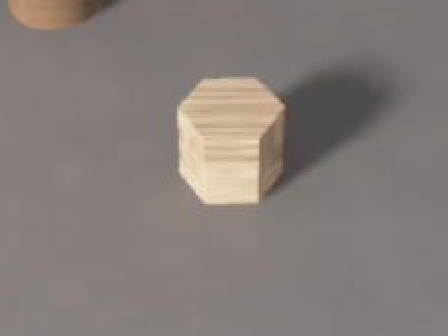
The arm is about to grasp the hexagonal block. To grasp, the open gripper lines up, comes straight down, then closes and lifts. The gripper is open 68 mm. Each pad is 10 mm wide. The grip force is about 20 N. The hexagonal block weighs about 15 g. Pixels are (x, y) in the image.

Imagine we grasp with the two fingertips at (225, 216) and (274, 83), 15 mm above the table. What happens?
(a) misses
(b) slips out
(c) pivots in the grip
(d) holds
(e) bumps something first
d
